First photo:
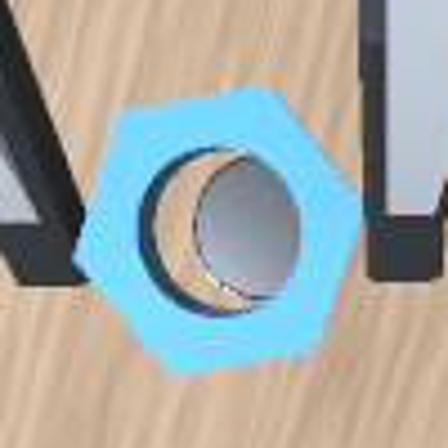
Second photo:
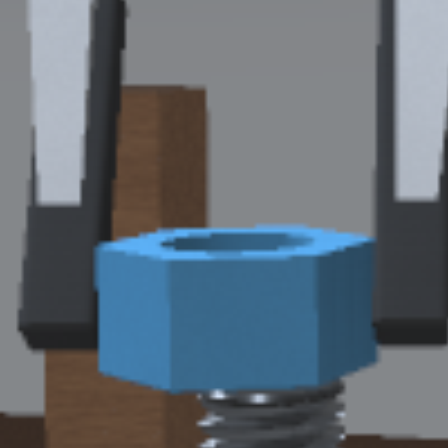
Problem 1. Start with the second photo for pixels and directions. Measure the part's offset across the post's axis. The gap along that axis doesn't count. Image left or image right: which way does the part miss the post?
Image left

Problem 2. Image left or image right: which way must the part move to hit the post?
Image right
